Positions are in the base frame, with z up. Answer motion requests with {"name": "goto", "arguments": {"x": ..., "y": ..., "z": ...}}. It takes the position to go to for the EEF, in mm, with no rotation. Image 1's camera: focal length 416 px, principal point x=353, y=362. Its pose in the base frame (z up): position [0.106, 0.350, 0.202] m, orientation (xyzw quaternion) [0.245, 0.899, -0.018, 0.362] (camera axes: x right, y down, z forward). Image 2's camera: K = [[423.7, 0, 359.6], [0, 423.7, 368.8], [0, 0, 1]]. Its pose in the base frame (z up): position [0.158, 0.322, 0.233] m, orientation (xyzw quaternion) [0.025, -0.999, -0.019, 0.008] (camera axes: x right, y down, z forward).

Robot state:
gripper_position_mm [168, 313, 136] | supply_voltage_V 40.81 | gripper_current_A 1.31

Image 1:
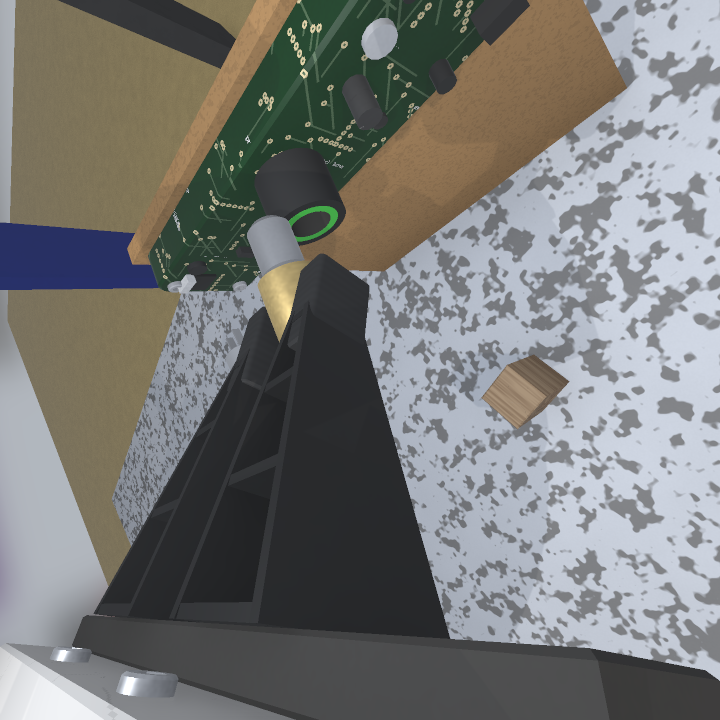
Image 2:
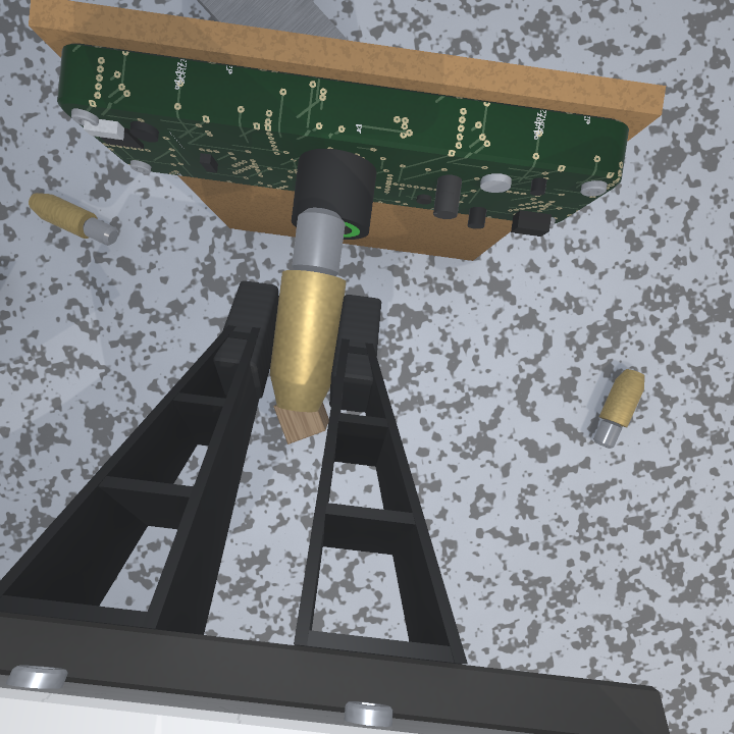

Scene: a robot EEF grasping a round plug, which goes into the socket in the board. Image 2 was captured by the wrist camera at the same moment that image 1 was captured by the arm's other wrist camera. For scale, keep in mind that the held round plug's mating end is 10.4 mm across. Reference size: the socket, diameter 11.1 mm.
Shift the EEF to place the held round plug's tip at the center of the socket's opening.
{"name": "goto", "arguments": {"x": 167, "y": 312, "z": 122}}
